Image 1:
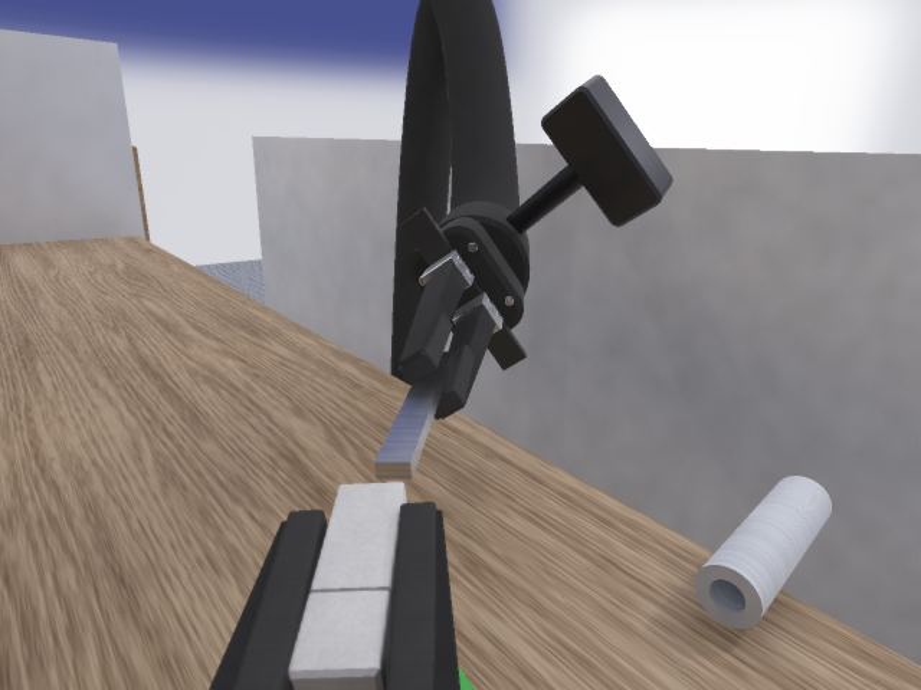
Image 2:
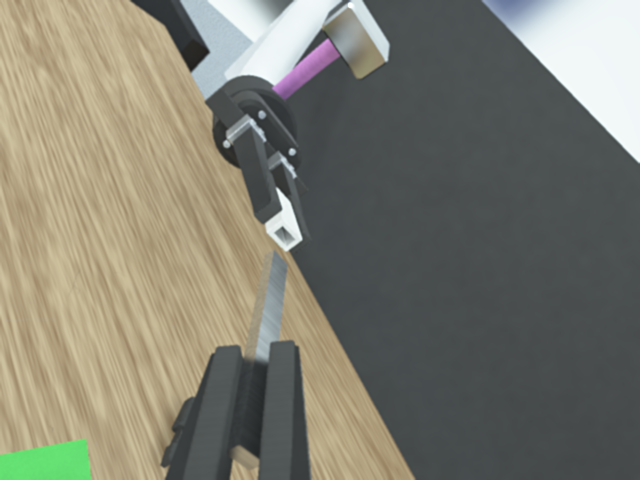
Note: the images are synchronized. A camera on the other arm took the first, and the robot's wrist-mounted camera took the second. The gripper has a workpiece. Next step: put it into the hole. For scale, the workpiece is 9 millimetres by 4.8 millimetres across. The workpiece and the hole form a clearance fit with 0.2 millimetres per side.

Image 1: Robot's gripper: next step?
Tilt the workpiece's back end 8° to the left and 8° toward the viewer, pivoting on its tip. Shift the workpiece 3.1 mm to the left and 4.9 mm toward the viewer. Then push it straight in.
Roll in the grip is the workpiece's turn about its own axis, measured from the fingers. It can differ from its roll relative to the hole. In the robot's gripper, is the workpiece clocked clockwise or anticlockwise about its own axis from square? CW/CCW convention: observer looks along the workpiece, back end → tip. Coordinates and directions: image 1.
anticlockwise
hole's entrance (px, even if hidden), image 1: (374, 499)
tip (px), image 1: (393, 470)
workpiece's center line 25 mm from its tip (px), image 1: (412, 425)
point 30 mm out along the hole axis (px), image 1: (389, 419)
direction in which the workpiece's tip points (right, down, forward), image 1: [-0.11, 0.31, -0.94]
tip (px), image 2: (276, 259)
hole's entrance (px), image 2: (284, 236)
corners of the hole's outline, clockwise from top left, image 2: (273, 232), (282, 225), (295, 239), (286, 246)
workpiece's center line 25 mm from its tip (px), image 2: (270, 298)
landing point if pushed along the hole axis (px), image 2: (272, 241)
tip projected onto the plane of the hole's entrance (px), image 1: (385, 518)
